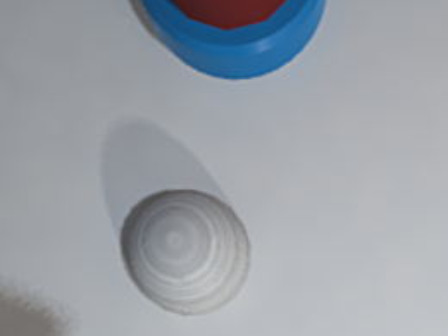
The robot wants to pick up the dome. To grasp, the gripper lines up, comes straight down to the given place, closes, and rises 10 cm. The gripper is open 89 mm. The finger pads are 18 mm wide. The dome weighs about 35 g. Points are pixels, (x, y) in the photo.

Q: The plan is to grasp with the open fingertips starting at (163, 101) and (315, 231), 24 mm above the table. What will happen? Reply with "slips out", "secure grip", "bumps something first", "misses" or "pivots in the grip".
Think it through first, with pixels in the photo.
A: Way in: clear.
Between the pads: nothing. They close 16 mm to the side of it.
Answer: misses
